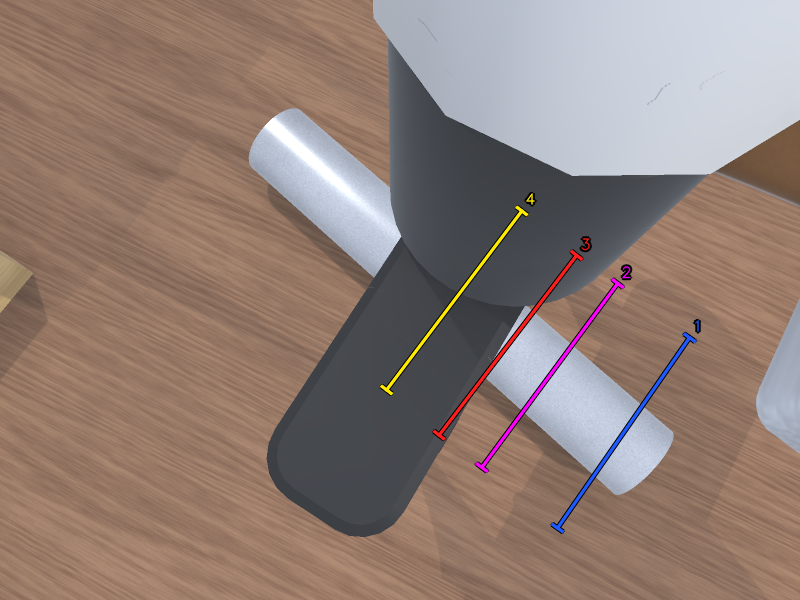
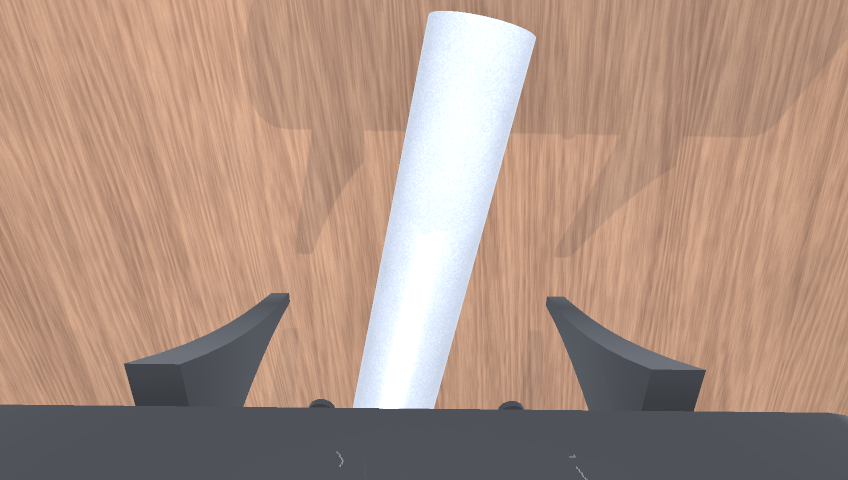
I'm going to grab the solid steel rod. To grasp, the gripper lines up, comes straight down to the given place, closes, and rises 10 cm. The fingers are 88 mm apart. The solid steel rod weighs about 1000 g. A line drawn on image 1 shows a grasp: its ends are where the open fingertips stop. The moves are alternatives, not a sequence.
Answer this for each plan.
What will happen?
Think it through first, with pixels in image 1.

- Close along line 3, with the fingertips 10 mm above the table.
Open fingertips: (439, 435) and (576, 255)
Way in: clear.
The fingers overlap it by 20 mm from their tips.
Width at the pads: 29 mm
Once gripped, the pads press on it head-on.
Weight: about 1000 g
Center of mass: (448, 291), 30 mm horizontally from the middle of where it's gripped
That's more twist than the pads can resist.
Answer: It swings in the fingers, since they grip too far from its center of mass.

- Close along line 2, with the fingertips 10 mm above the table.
Open fingertips: (481, 467) and (617, 283)
Way in: clear.
The fingers overlap it by 20 mm from their tips.
Width at the pads: 29 mm
Once gripped, the pads press on it head-on.
Weight: about 1000 g
Center of mass: (448, 291), 49 mm horizontally from the middle of where it's gripped
That's more twist than the pads can resist.
Answer: It swings in the fingers, since they grip too far from its center of mass.

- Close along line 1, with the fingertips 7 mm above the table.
Open fingertips: (557, 528) and (689, 337)
Way in: clear.
The fingers overlap it by 22 mm from their tips.
Width at the pads: 29 mm
Once gripped, the pads press on it head-on.
Weight: about 1000 g
Center of mass: (448, 291), 83 mm horizontally from the middle of where it's gripped
That's more twist than the pads can resist.
Answer: It swings in the fingers, since they grip too far from its center of mass.
